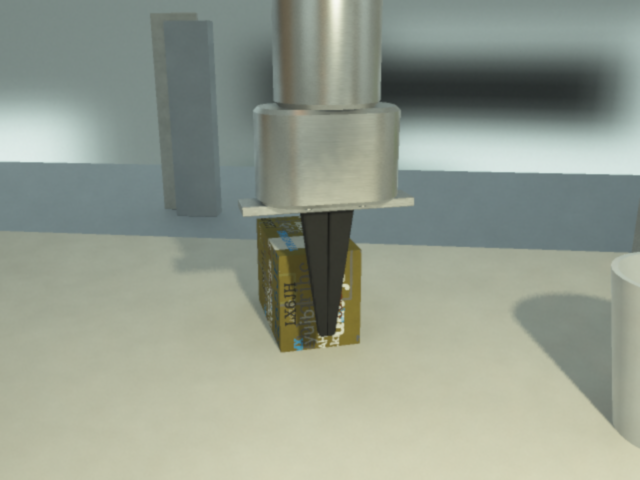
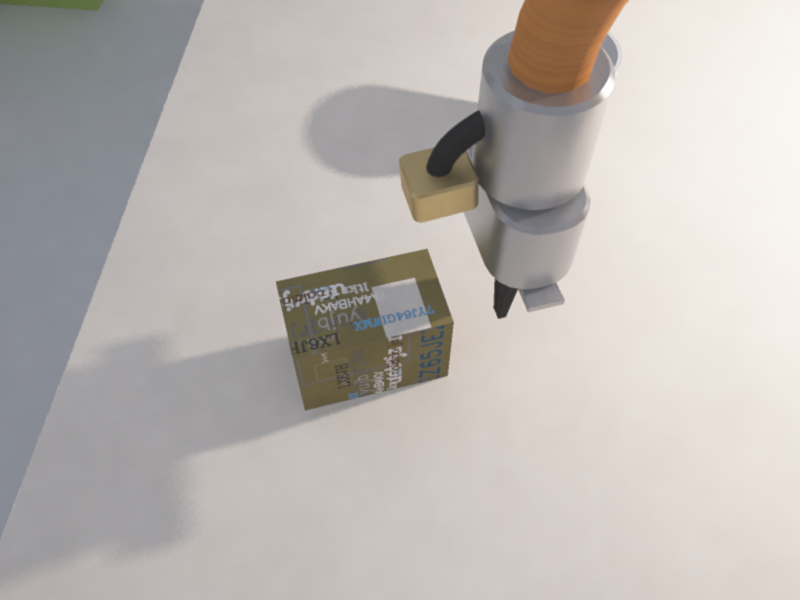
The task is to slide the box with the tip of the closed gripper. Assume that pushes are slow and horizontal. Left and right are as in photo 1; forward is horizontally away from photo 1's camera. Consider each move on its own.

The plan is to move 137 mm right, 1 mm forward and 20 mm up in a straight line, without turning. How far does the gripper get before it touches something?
All the way

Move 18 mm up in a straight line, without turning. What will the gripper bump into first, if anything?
Nothing

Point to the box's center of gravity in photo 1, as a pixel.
(305, 277)

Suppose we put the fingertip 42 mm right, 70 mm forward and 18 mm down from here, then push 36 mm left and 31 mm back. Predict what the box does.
It slides, and turns clockwise by about 25° (seen from above).

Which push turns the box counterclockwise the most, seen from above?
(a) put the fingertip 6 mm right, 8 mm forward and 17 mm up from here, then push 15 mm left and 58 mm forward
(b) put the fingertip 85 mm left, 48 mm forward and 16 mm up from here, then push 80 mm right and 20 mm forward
(b)

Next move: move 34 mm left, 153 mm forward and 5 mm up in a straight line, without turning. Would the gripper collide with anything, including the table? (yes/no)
yes

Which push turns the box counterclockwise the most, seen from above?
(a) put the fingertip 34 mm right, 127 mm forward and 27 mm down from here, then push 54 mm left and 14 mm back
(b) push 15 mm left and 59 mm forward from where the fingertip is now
(a)

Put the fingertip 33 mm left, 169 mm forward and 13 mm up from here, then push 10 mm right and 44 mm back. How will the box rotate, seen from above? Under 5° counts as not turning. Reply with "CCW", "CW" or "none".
none

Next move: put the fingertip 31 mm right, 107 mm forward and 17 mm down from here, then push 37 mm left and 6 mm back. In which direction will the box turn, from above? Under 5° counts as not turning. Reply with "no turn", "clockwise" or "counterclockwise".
no turn

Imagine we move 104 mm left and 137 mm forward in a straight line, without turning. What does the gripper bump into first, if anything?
The box

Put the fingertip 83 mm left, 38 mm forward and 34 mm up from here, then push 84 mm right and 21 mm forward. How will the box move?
It slides, and turns counterclockwise by about 35° (seen from above).

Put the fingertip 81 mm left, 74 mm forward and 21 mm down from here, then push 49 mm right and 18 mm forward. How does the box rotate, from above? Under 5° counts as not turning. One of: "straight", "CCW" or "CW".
straight

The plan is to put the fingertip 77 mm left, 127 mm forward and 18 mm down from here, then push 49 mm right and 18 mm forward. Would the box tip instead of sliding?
No
